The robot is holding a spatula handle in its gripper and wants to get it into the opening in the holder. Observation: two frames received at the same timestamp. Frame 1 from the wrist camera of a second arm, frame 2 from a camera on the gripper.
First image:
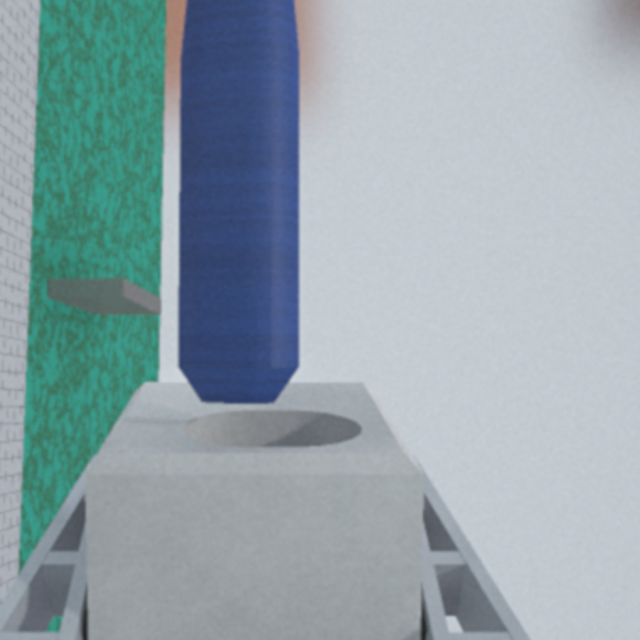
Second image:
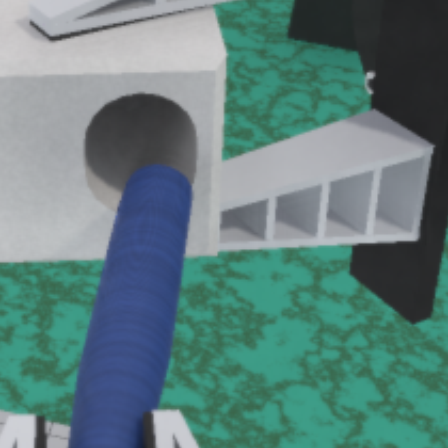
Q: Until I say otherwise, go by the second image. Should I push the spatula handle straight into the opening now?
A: Not yet. Swing the spatula handle's tail end 10 degrees right, pivoting on its leading end. Roll it 17 degrees counterclockwise, as seen from its tail end. Shift the spatula handle 4.1 mm to the near side. Then push it straight in.
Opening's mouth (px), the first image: (272, 427)
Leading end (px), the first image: (237, 402)
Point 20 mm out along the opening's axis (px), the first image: (272, 255)
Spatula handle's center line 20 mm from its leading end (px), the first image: (238, 227)
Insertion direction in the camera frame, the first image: [0.00, 0.99, 0.12]
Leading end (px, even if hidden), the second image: (157, 191)
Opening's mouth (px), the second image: (140, 156)
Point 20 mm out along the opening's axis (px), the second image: (149, 232)
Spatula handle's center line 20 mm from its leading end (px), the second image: (141, 270)
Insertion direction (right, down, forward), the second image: [-0.03, -0.54, 0.84]
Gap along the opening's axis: 3.5 mm
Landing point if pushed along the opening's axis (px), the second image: (155, 179)
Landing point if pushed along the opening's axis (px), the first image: (237, 432)
